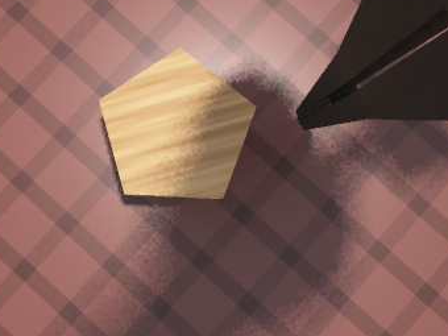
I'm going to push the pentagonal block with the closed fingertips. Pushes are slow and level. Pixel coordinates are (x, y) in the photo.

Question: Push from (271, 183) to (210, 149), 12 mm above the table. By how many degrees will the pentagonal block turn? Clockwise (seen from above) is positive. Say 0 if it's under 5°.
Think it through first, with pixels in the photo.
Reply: In the photo, it goes mostly left.
The center of mass is at (176, 133).
The push's line passes through the center of mass.
Pushing left, through the center of mass, slides it with almost no turn.
Answer: 0
